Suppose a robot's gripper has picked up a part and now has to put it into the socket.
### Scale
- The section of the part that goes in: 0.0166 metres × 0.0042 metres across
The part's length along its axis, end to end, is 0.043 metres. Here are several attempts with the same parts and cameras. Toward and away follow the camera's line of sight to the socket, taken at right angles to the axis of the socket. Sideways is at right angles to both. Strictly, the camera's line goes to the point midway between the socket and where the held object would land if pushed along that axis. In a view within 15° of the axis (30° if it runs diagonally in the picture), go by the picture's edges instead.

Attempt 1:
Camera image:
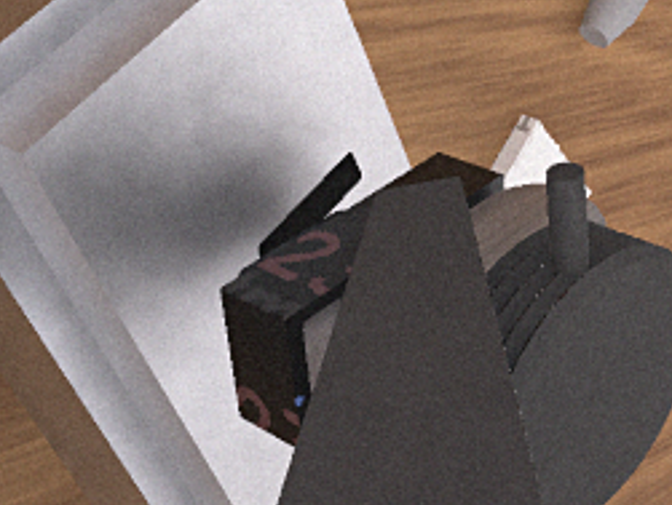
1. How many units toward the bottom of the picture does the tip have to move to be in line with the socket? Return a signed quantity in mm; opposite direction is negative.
-5.3

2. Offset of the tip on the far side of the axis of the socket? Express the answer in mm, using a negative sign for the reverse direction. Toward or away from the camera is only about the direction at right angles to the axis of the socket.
-4.2

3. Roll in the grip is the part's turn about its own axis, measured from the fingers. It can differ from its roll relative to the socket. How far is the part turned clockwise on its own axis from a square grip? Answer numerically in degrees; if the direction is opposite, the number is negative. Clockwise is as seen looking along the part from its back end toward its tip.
11

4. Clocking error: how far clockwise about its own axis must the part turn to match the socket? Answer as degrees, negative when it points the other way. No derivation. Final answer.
-18

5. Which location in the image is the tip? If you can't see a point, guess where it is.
[292, 254]

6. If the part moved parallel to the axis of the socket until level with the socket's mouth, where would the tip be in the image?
[270, 244]

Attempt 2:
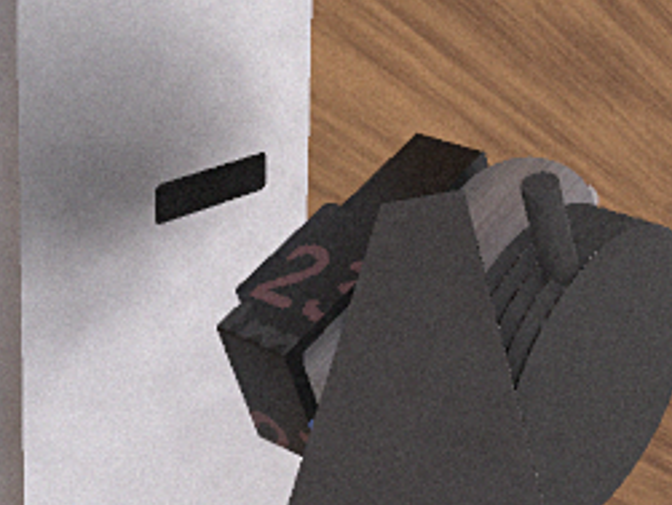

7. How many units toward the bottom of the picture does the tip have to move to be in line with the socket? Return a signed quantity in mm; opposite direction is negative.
-4.5

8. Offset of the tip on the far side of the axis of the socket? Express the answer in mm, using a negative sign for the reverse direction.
5.0

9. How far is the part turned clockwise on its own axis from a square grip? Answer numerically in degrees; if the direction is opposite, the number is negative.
0

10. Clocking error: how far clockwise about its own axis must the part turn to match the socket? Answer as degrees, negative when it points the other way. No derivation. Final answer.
23

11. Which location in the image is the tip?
[286, 257]

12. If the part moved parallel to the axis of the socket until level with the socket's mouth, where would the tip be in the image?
[226, 234]

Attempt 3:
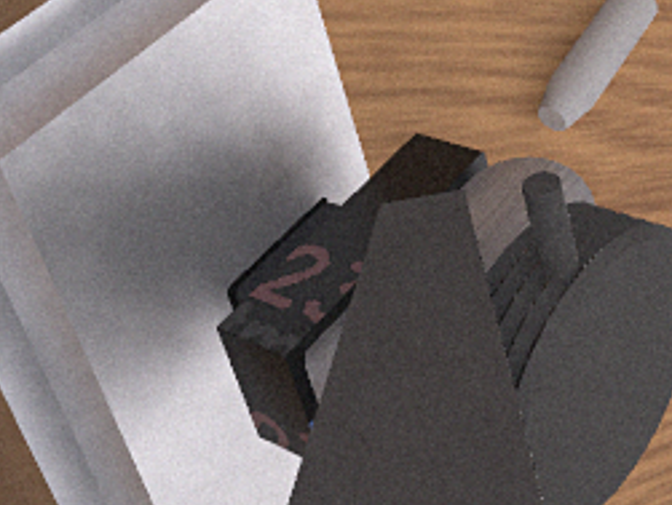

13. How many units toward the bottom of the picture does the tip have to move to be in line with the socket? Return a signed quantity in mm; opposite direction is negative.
0.0

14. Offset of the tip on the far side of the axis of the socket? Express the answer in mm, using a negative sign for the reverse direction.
0.0

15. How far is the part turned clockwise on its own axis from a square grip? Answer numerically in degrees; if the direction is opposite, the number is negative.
0

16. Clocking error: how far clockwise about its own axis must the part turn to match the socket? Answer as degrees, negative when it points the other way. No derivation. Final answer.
0

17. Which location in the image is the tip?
[286, 257]

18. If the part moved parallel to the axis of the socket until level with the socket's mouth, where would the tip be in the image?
[282, 256]

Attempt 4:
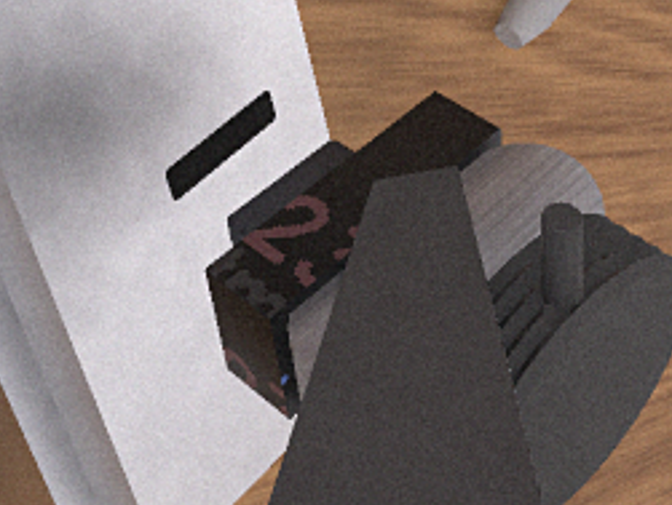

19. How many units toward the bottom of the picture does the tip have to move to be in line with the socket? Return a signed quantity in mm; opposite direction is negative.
-1.9

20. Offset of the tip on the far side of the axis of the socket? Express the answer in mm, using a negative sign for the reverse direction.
-1.2

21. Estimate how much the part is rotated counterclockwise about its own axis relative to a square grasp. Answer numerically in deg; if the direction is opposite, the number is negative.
-1

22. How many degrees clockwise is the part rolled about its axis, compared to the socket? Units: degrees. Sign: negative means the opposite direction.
0

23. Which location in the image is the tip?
[282, 189]

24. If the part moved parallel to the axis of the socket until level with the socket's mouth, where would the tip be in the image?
[208, 156]

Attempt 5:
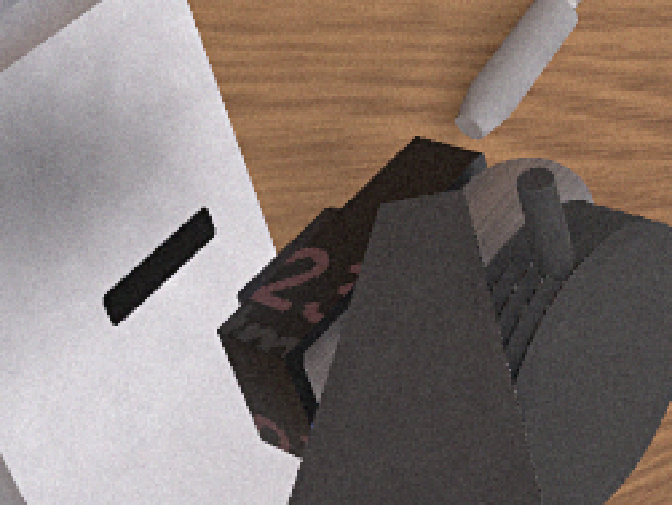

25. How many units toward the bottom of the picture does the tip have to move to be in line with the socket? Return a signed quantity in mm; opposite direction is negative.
5.4

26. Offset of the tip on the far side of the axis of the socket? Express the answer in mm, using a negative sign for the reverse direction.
3.7

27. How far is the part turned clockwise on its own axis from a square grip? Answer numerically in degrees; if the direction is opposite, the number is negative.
0

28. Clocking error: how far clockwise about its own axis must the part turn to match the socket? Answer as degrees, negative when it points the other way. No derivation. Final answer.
0

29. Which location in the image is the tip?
[287, 262]

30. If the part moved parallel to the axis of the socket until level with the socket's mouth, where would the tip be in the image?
[199, 229]

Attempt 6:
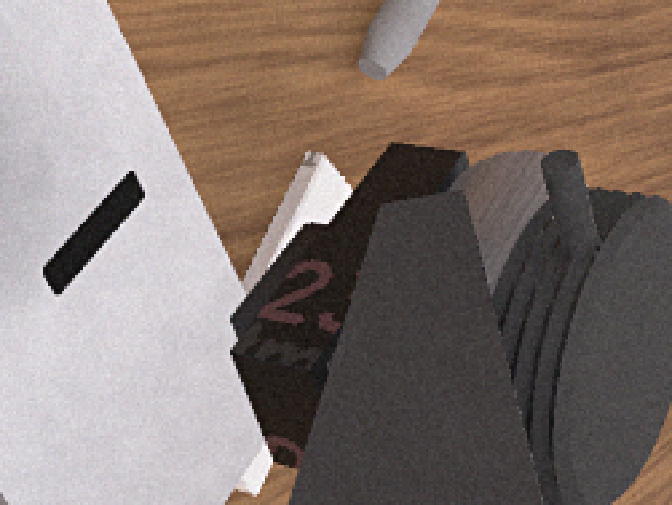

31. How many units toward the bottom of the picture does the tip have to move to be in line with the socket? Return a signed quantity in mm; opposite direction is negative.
-0.7

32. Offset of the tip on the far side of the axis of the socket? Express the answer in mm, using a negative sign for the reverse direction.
3.0

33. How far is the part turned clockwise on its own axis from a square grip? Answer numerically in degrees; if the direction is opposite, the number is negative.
0

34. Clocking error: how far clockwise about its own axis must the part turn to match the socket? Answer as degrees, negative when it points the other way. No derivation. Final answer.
-4

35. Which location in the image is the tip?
[273, 281]

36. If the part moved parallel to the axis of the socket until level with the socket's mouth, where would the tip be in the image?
[110, 241]

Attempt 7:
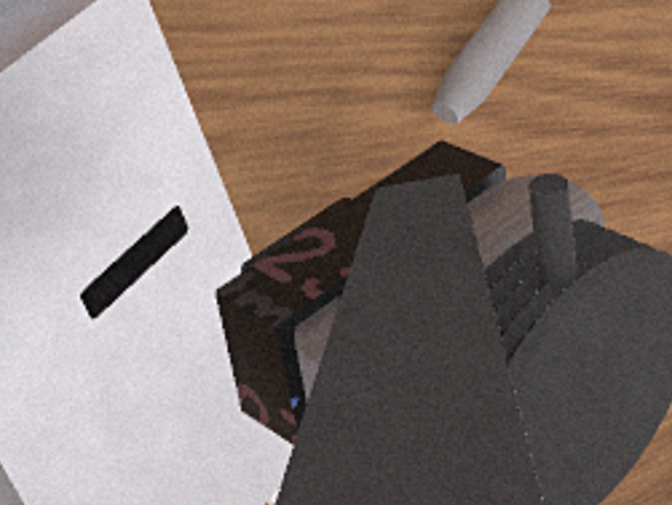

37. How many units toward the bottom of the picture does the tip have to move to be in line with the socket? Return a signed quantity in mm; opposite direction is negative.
8.7

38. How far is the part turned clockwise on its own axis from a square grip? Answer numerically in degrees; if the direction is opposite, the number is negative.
7

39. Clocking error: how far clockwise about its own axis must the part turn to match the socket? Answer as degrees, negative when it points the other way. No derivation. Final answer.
-9

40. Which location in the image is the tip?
[296, 243]

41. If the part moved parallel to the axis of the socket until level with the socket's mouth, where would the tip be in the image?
[151, 189]

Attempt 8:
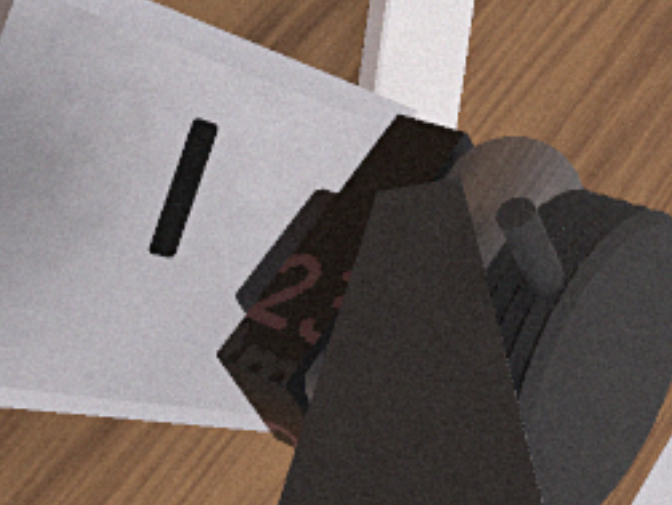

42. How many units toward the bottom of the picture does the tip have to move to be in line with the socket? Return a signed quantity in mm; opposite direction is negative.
-3.0

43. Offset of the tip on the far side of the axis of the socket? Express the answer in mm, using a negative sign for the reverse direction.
-2.1

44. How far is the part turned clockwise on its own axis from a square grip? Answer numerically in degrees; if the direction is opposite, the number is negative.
-11

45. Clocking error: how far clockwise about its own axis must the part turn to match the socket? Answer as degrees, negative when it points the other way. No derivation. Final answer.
-30

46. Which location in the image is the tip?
[283, 251]

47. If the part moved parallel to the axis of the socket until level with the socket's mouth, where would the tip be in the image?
[163, 207]
